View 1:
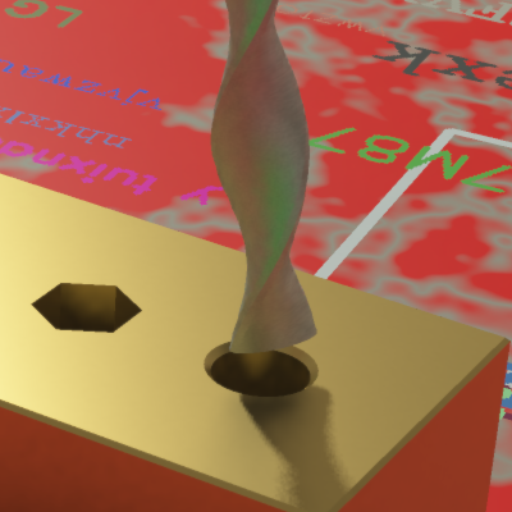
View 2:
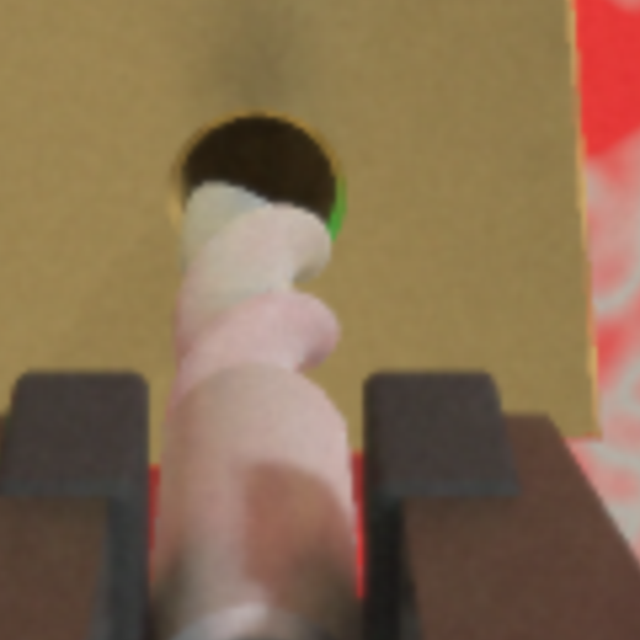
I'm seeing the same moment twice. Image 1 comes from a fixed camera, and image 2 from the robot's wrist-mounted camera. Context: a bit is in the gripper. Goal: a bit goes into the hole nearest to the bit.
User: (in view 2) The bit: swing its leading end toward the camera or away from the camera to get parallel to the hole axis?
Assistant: Toward
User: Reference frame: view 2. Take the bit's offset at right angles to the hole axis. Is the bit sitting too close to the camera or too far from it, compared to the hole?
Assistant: Too far
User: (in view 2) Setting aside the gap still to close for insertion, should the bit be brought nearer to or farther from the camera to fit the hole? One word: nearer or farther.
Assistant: nearer
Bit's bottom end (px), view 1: (273, 340)
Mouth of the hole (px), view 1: (261, 367)
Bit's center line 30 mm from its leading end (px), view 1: (252, 33)
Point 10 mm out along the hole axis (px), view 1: (269, 274)
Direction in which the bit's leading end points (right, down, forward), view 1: [0.06, 0.89, 0.45]
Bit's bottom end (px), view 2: (255, 233)
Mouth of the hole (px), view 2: (257, 194)
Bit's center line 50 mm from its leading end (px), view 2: (255, 441)
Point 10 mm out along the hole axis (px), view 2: (256, 256)
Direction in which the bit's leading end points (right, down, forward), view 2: [0.00, 0.00, 1.00]
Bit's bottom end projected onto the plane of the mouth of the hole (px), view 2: (255, 213)
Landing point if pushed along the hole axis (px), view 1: (270, 371)
